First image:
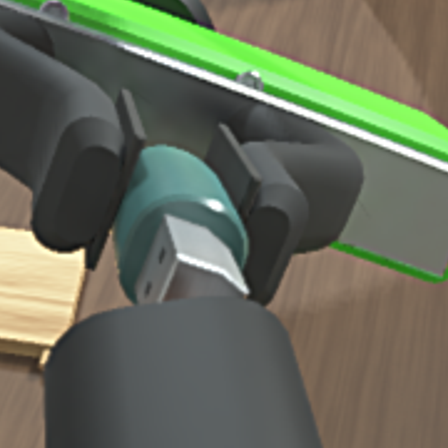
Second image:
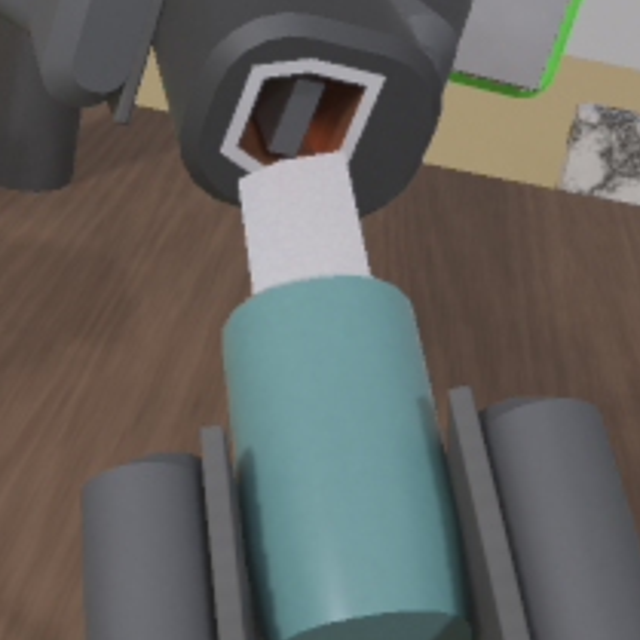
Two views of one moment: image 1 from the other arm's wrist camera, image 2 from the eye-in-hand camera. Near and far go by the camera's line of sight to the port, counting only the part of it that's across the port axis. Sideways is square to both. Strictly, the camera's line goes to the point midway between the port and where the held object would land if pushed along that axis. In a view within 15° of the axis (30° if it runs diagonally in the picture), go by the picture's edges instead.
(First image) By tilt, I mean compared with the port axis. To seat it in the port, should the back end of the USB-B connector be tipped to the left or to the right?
right
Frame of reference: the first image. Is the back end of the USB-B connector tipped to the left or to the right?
left
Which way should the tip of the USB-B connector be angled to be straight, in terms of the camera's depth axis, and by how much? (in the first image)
Away from the camera, 15°
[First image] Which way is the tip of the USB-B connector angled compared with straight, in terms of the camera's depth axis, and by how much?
Toward the camera, 15°
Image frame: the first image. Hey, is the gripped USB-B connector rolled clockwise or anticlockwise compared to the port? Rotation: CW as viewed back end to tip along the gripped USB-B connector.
anticlockwise
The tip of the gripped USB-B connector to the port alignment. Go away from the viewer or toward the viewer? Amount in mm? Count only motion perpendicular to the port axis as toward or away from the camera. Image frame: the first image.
1.2 mm toward
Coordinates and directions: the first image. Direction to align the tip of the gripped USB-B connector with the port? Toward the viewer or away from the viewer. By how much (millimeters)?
1.2 mm toward
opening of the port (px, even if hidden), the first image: x=188, y=370
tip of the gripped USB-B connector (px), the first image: x=199, y=308
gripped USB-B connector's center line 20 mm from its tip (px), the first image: x=175, y=235
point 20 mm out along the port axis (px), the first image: x=162, y=233
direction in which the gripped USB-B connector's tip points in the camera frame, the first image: [0.02, 0.30, -0.96]
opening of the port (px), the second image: x=298, y=123
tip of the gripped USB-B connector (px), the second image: x=294, y=196
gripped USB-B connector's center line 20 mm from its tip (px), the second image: x=335, y=441
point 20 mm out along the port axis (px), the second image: x=365, y=281
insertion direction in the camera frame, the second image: [-0.14, -0.44, 0.89]
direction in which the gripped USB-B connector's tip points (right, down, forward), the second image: [-0.07, -0.65, 0.76]
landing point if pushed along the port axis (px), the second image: x=269, y=130
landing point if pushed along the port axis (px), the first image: x=213, y=376
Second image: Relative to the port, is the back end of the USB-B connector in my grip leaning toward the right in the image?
No
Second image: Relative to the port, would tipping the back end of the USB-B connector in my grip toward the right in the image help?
Yes
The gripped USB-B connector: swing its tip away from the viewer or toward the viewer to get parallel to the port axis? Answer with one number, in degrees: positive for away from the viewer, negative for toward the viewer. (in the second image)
12
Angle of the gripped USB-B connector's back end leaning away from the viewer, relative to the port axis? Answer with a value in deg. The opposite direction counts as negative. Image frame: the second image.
12
